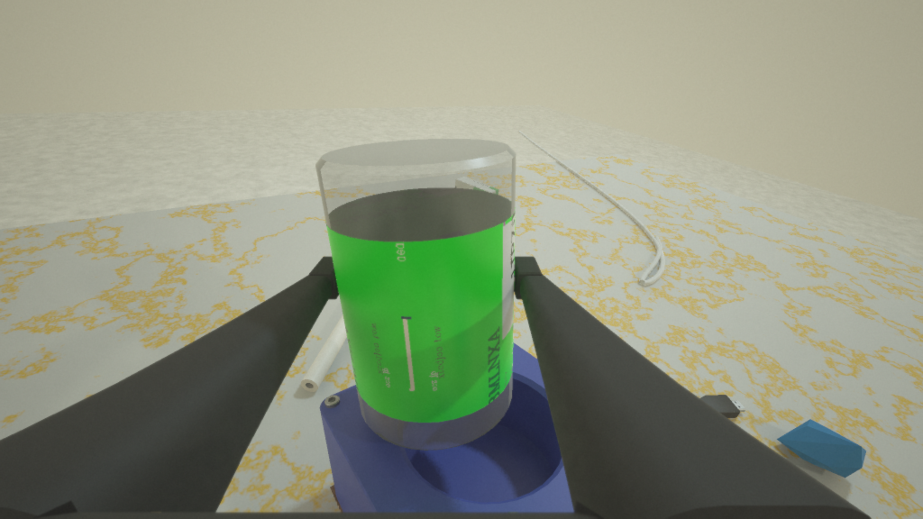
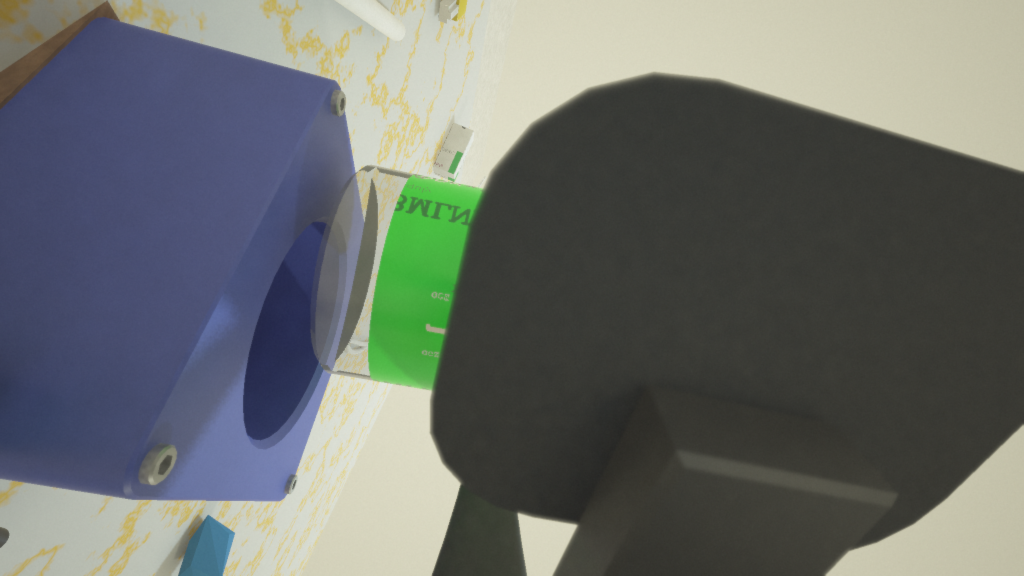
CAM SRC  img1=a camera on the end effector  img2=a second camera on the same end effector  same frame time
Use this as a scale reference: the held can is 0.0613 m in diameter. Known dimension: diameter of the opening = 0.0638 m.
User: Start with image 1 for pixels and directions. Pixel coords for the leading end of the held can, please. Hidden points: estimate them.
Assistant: (436, 390)
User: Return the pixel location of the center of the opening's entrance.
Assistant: (483, 421)
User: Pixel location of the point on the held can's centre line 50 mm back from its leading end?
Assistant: (427, 281)
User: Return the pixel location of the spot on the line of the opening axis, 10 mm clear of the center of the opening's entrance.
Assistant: (483, 402)
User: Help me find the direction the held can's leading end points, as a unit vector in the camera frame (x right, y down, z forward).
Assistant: [0.04, 0.92, 0.40]
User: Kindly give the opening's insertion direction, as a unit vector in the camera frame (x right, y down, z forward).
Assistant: [0.00, 0.92, 0.40]
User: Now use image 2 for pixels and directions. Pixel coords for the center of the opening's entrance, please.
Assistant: (306, 329)
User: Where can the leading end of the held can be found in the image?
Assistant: (350, 268)
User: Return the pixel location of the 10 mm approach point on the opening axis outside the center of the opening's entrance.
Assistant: (340, 336)
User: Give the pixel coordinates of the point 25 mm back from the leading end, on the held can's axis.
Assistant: (434, 284)
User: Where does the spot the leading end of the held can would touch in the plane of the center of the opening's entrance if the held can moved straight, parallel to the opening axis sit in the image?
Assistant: (321, 261)
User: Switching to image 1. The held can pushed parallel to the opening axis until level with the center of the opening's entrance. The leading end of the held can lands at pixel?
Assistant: (437, 406)
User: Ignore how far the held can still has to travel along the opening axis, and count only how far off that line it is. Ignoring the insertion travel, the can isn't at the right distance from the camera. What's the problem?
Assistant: It's too far from the camera.
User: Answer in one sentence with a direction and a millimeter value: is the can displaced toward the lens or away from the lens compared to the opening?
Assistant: It is displaced 8.2 mm away from the lens.
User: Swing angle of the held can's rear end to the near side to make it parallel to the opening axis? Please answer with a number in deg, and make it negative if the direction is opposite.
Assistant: 0
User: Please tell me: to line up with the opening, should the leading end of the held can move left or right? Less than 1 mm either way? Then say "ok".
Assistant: Right
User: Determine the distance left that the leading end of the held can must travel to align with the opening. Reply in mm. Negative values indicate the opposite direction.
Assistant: -18.6
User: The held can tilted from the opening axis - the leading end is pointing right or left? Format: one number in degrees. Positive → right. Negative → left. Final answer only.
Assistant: 2
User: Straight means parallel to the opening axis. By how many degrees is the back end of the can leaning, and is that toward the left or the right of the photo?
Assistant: 2°, toward the left.
